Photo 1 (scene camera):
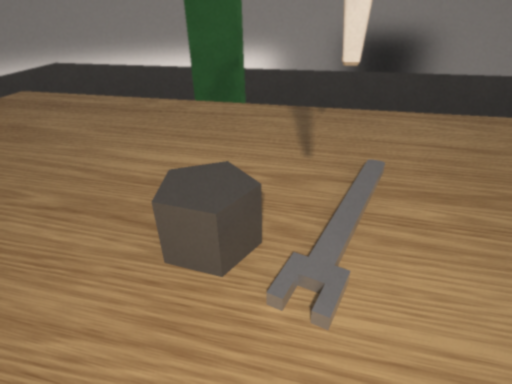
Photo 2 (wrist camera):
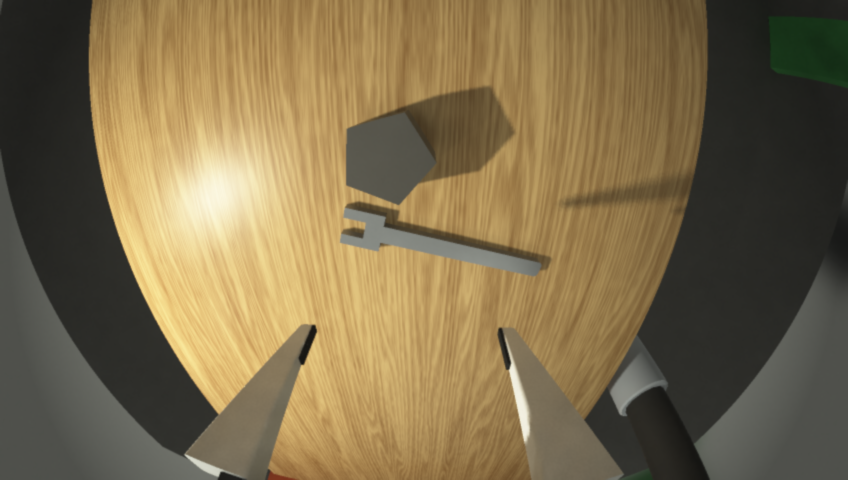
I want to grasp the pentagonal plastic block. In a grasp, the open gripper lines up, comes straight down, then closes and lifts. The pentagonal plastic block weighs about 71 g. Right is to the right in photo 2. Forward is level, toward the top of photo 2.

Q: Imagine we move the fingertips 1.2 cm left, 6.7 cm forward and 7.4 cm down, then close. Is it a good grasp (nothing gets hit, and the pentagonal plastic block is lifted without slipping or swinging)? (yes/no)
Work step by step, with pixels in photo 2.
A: Open fingertips: (319, 158) and (464, 155)
Their height above the table: 3.2 cm
Way in: clear.
The fingers overlap it by 0.7 cm from their tips.
Width at the pads: 5.1 cm
Once gripped, the pads press on it about 20° from head-on.
Weight: about 71 g
Center of mass: (389, 153), 0.2 cm horizontally from the middle of where it's gripped
The pads can hold that.
Answer: yes
